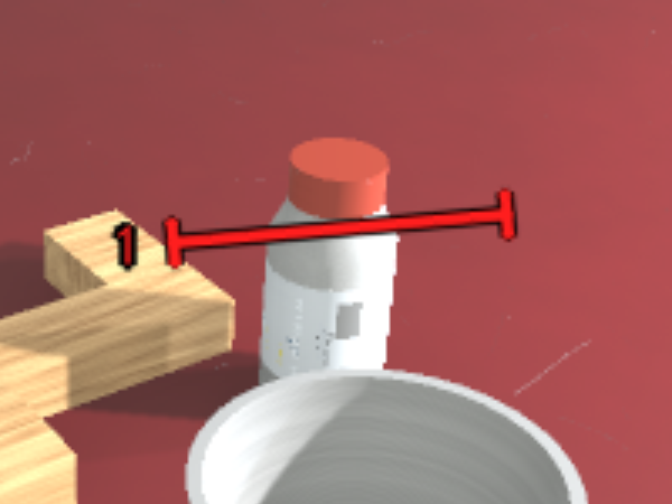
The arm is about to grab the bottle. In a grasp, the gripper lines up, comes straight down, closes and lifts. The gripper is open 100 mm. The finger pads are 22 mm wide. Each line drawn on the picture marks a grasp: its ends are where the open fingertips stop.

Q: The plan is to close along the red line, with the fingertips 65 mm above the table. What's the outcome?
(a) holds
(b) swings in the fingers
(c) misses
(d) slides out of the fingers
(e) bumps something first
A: a
